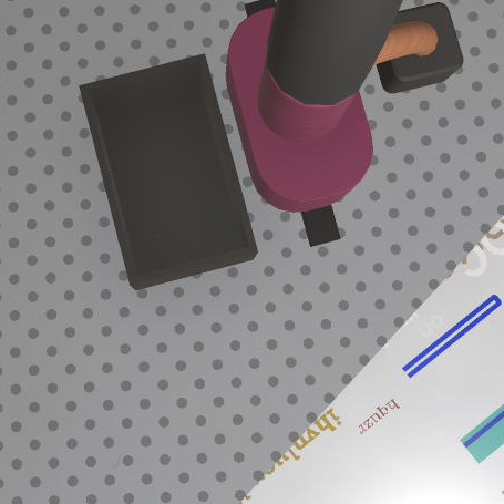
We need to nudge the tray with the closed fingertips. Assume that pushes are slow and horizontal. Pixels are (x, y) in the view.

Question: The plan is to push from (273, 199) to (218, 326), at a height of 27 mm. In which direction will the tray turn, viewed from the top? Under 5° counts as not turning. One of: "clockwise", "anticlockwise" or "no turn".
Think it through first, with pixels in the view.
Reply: In the view, it goes mostly down.
The center of mass is at (169, 177).
The push's line passes right of the center of mass.
Pushing down, right of the center of mass, turns it clockwise.
Answer: clockwise
